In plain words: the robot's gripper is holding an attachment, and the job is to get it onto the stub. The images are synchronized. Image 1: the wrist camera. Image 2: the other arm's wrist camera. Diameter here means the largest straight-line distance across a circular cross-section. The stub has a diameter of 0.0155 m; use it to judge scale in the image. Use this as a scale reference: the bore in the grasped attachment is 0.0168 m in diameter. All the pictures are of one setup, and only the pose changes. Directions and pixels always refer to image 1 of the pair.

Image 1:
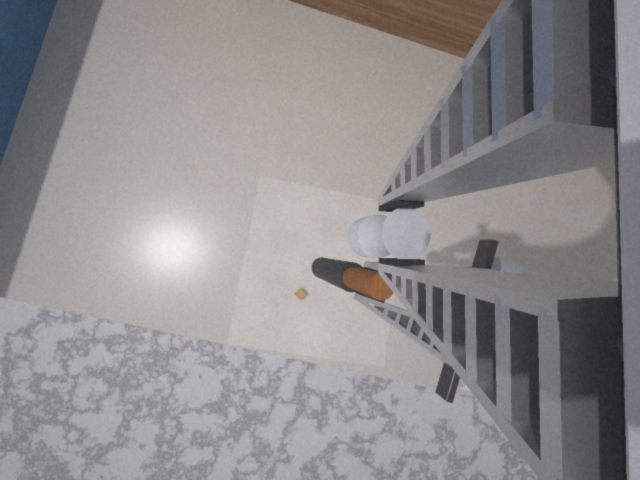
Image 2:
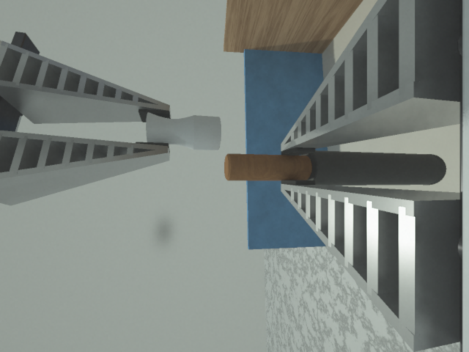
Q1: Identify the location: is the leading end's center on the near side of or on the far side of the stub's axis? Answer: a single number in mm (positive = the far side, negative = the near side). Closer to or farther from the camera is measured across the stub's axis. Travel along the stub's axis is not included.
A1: -14.1
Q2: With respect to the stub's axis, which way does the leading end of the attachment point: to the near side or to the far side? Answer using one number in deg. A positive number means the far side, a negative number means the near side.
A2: 0.0
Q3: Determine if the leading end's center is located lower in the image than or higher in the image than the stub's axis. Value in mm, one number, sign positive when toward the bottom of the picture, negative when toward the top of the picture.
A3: -26.1
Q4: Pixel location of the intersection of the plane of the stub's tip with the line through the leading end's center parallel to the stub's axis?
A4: (365, 237)

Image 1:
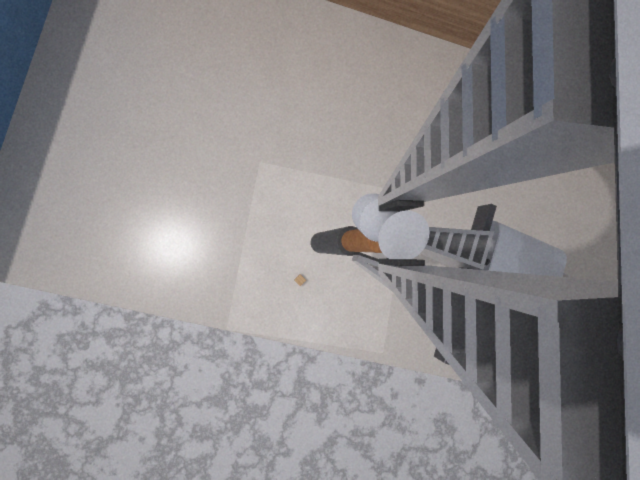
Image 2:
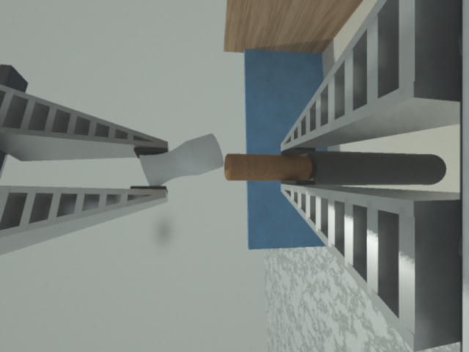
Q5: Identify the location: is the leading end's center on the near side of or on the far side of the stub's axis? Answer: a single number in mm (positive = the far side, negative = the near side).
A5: -5.0
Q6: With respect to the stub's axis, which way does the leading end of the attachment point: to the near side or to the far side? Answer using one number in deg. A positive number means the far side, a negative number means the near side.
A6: 7.5
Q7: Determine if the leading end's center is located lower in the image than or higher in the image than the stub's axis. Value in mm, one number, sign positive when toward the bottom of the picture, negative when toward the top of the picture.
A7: -15.1
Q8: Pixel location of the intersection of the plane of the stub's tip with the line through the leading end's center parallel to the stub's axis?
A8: (368, 213)

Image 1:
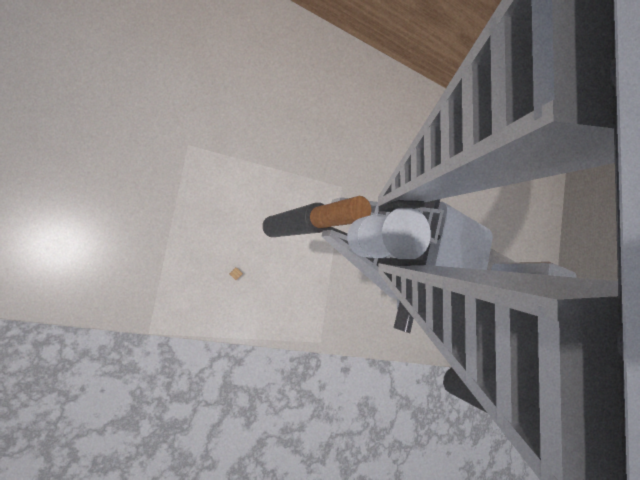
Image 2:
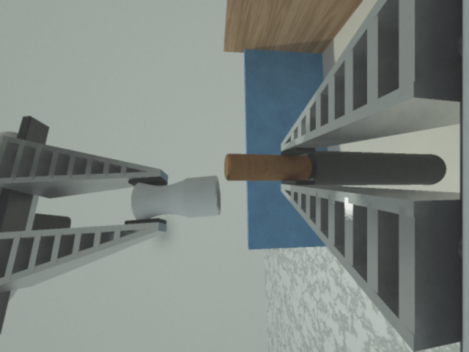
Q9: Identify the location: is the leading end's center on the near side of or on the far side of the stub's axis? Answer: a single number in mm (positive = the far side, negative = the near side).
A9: -3.2
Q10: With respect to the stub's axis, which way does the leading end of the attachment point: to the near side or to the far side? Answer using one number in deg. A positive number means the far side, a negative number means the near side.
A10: 15.7
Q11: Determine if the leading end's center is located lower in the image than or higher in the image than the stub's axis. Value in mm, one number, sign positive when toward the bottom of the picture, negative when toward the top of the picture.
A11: 15.8
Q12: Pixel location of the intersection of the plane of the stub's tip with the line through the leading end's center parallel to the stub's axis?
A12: (360, 237)

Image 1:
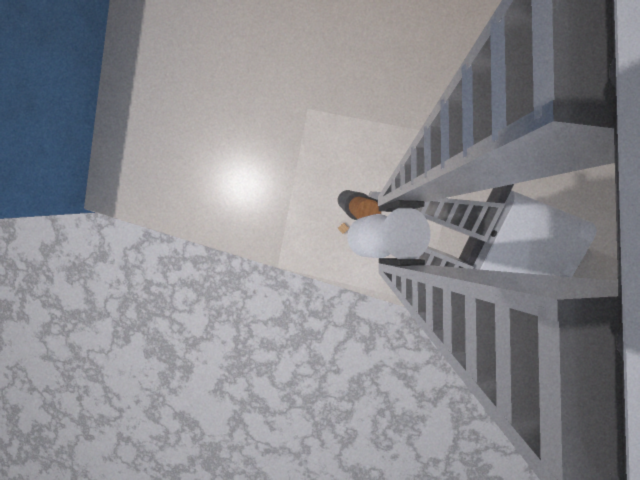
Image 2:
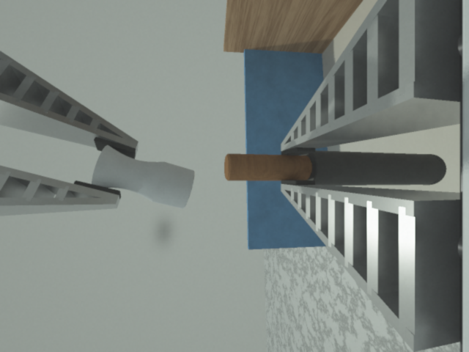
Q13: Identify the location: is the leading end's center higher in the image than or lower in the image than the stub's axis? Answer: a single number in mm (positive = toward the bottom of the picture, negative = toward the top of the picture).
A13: 11.5
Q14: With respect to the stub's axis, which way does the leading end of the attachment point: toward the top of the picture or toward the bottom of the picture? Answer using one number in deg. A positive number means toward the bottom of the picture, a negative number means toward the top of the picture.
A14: 11.8
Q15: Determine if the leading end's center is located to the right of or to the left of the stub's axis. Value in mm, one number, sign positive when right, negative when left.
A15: -4.9
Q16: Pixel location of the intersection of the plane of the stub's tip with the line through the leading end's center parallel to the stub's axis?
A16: (360, 231)
